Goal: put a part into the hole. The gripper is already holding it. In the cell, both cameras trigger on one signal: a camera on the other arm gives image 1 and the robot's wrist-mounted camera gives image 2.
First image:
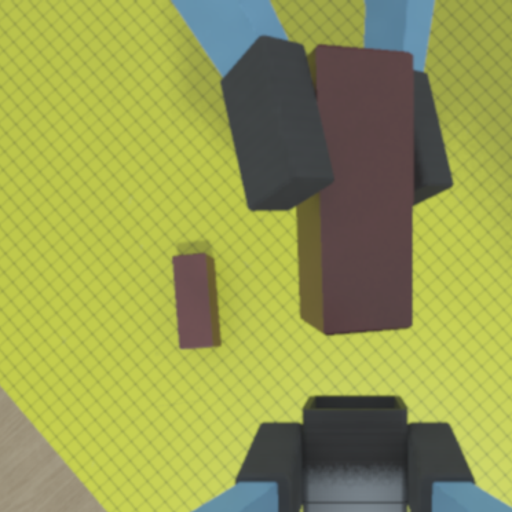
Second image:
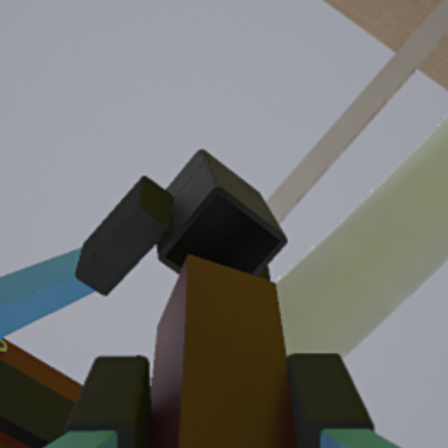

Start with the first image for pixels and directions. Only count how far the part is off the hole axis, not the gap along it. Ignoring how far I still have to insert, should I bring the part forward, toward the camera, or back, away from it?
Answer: I should bring it back.
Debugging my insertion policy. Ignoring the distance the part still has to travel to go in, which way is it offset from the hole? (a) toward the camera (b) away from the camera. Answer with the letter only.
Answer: a
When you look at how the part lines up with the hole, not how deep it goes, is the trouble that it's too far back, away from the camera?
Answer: No
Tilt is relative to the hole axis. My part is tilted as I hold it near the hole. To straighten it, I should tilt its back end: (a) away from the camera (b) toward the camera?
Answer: a
